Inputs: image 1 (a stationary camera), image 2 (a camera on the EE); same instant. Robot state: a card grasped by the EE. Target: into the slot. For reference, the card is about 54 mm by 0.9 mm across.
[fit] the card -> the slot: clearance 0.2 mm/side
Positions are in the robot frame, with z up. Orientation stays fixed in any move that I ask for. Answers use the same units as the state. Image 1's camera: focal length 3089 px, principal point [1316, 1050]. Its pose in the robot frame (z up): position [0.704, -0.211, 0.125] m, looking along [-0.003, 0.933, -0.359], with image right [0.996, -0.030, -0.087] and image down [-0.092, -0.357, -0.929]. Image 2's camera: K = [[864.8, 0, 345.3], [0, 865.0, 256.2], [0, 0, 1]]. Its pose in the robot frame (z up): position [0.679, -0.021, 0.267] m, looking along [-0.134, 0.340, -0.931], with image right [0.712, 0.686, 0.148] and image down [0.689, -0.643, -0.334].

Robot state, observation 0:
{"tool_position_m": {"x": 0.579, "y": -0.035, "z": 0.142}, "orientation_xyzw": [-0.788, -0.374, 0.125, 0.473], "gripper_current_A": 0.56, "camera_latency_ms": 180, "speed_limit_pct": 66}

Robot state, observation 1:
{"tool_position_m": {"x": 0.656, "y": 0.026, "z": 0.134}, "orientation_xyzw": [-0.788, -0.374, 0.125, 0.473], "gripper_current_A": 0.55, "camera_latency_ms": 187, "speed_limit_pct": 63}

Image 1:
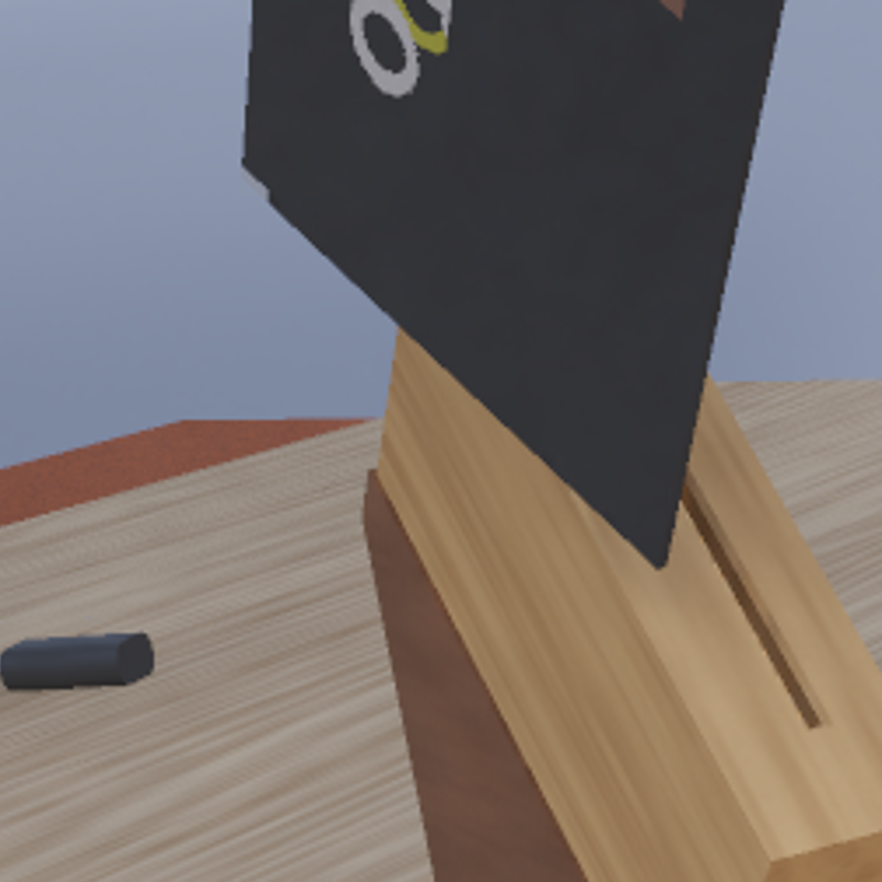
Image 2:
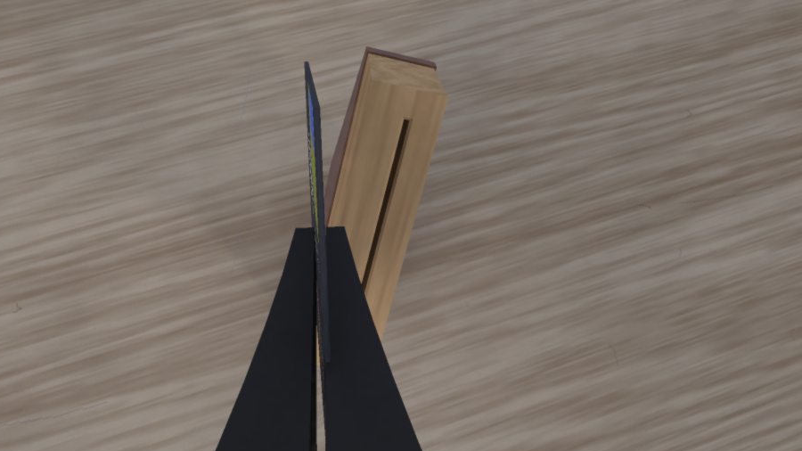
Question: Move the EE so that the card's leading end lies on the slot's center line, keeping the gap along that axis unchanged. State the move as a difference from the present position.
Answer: {"x": 0.019, "y": 0.004, "z": -0.007}
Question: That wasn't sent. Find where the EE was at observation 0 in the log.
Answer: {"x": 0.579, "y": -0.035, "z": 0.142}
